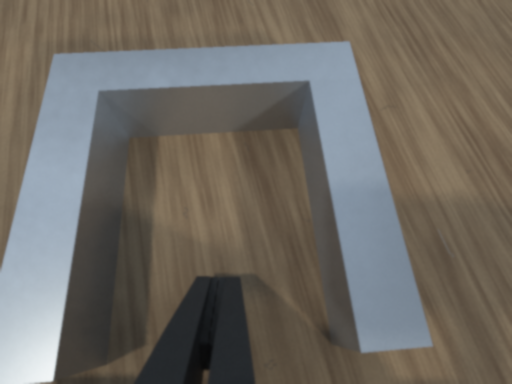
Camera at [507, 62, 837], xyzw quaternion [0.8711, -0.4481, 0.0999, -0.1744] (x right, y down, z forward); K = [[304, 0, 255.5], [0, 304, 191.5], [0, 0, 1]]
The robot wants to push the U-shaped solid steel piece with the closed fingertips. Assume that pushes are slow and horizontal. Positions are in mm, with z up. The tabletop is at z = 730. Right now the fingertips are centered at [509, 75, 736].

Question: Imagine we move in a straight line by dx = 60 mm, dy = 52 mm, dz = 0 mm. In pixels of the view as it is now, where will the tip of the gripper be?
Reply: [211, 92]

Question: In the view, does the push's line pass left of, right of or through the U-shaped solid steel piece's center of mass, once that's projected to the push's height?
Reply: Through it

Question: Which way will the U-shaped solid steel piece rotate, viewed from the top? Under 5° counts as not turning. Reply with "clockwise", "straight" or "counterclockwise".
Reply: straight
